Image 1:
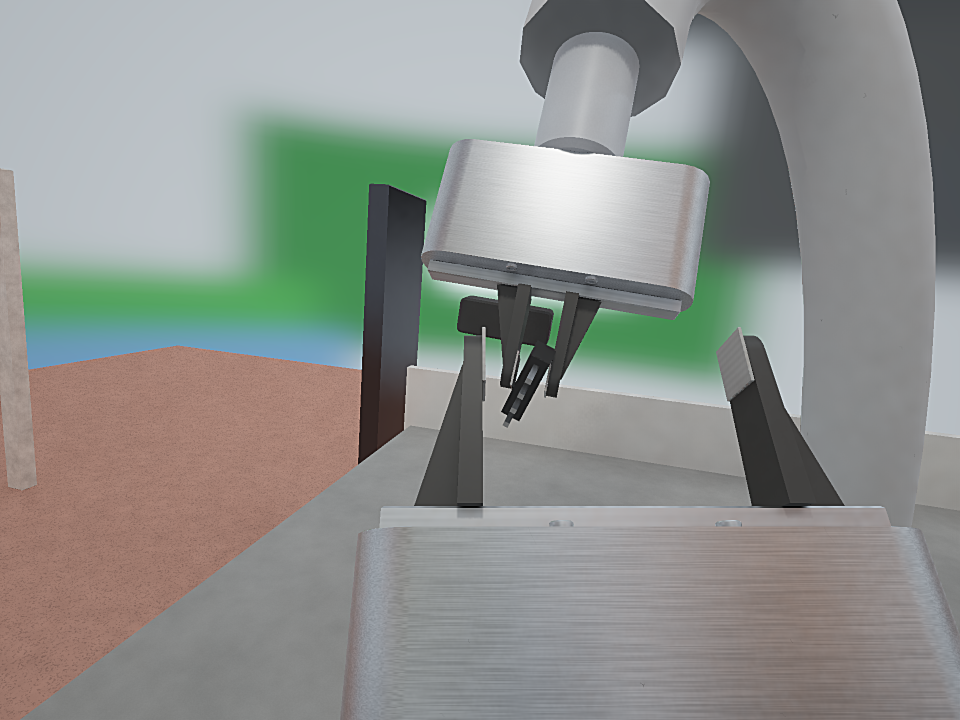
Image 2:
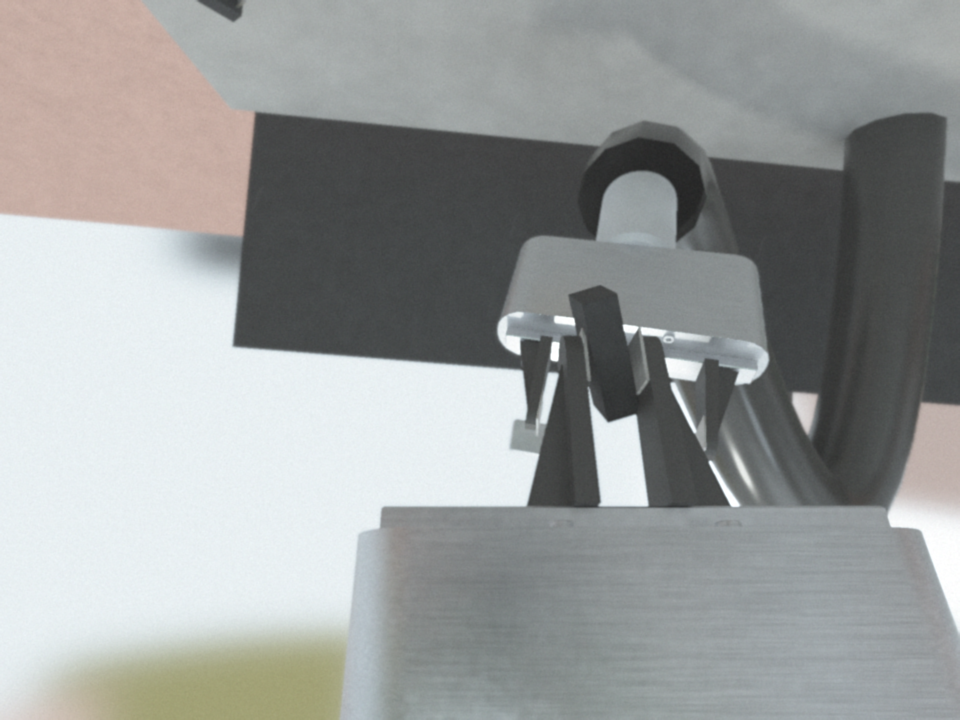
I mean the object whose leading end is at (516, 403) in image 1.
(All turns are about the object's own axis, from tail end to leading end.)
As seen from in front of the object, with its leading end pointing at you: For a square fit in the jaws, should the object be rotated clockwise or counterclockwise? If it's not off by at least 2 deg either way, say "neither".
Counterclockwise

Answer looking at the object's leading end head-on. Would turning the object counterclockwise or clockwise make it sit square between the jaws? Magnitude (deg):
16 deg counterclockwise

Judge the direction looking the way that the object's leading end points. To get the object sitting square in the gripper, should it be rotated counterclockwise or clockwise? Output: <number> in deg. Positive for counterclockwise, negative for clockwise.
-16

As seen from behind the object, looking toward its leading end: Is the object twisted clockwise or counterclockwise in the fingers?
Counterclockwise
